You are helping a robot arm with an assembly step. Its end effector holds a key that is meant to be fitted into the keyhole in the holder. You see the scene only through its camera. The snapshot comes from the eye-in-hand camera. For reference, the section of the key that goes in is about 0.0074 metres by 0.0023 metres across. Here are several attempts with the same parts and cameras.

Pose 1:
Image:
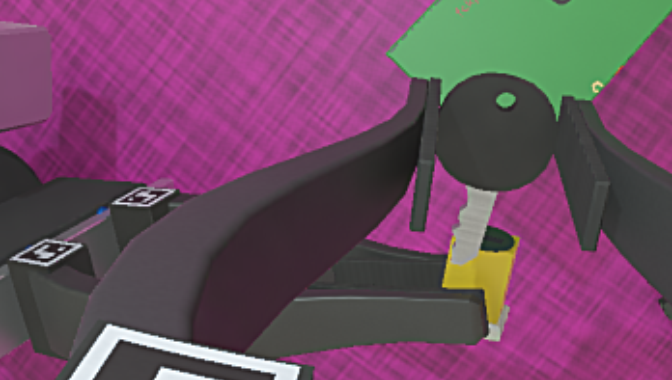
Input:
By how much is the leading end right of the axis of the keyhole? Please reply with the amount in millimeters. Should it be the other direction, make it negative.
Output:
-5.4

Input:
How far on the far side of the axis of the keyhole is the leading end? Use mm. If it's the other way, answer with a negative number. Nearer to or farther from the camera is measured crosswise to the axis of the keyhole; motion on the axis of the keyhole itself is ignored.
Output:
-15.7

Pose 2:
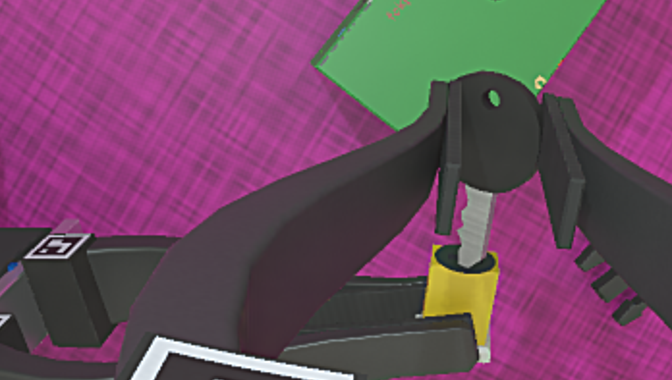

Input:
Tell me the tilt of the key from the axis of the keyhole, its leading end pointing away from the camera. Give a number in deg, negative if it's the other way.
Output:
0

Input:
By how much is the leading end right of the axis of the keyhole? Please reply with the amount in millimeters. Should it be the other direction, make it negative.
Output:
0.4

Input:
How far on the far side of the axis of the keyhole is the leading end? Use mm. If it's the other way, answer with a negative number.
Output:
-3.7

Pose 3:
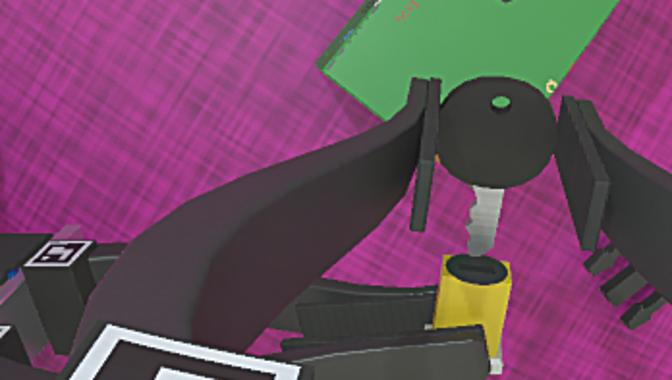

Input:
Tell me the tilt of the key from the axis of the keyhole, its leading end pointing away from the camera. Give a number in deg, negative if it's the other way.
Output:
9

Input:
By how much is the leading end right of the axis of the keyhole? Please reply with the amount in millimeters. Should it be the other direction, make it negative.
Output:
-1.2

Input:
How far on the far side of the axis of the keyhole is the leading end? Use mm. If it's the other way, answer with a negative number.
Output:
6.1

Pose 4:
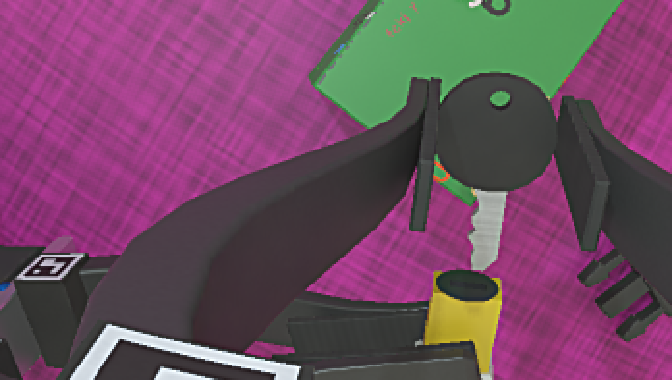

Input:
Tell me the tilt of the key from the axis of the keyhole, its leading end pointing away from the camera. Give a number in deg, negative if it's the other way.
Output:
-2

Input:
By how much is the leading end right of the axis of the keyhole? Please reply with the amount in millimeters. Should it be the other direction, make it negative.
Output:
1.4

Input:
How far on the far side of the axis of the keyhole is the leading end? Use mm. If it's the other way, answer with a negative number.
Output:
2.2

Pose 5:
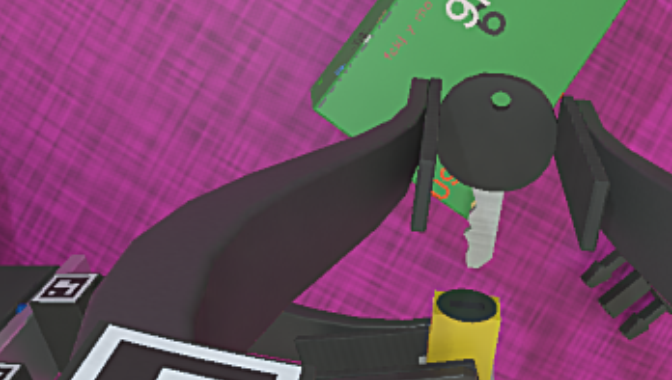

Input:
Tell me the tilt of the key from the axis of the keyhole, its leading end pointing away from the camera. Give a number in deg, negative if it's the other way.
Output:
-2

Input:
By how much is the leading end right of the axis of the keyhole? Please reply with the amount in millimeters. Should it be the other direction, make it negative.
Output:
-0.1

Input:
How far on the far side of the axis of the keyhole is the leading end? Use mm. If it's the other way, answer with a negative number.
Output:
-0.1

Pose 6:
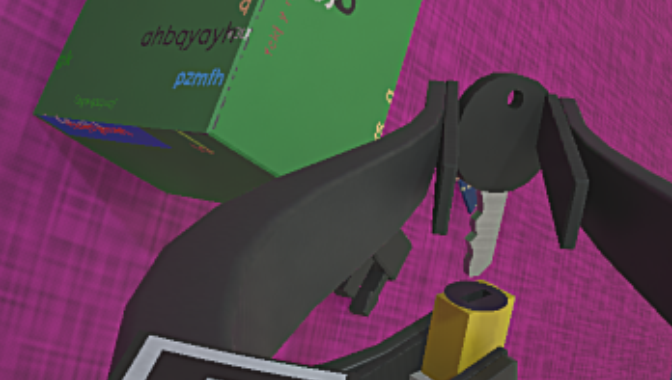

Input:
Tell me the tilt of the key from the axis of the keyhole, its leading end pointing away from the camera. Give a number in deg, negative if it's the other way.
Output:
-6

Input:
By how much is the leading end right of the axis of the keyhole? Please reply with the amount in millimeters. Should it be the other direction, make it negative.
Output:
-2.0

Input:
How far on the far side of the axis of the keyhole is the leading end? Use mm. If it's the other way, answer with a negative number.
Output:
1.6
